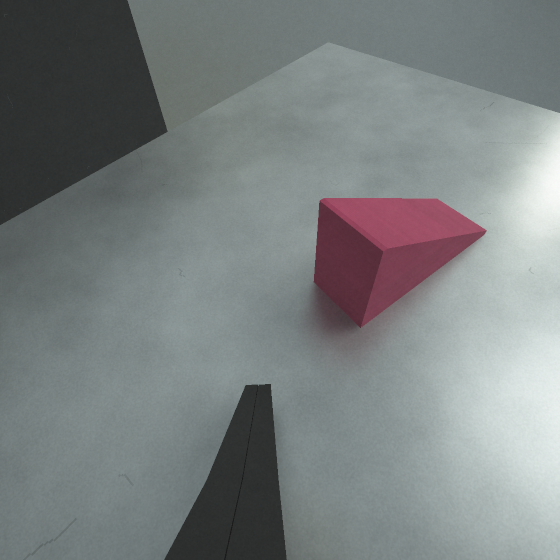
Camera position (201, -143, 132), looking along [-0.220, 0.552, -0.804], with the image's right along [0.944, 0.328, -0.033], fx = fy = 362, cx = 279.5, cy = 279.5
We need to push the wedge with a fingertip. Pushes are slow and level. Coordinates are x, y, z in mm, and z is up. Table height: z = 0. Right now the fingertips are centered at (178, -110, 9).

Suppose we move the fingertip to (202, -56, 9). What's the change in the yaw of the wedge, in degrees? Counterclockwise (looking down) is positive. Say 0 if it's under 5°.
0
